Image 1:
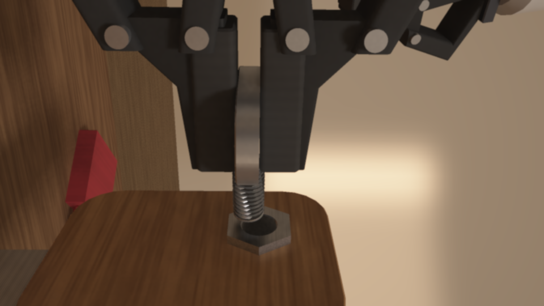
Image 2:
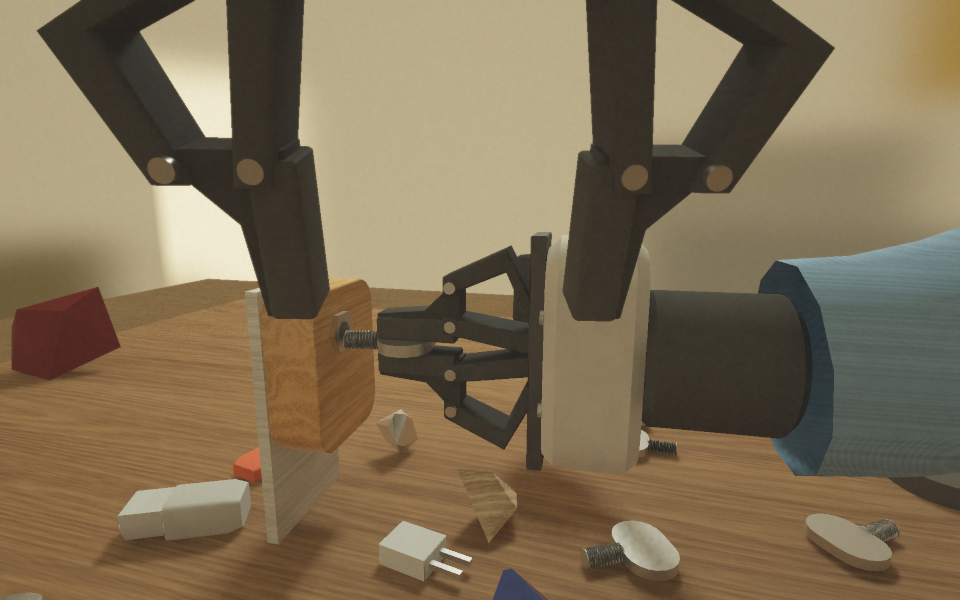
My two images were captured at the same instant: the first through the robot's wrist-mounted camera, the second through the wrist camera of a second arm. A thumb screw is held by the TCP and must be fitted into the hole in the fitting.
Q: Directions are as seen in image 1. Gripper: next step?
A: Tilt the thumb screw's rear end 6° further from the camera, pivoting on its tip. Shift the thumb screw 3 mm to the right and 2 mm nearer to the camera. Then guide it straight in.
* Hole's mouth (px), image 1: [259, 224]
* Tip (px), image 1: [248, 212]
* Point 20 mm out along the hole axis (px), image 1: [259, 154]
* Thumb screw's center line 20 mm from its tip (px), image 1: [248, 146]
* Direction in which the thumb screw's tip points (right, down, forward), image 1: [-0.03, 0.83, 0.56]
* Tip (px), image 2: [346, 339]
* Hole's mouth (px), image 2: [344, 331]
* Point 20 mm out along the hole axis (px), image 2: [389, 334]
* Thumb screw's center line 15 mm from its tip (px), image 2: [381, 340]
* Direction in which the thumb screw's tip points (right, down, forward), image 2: [-0.99, -0.01, 0.12]
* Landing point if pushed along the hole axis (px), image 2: [342, 339]
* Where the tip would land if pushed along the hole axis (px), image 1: [248, 218]
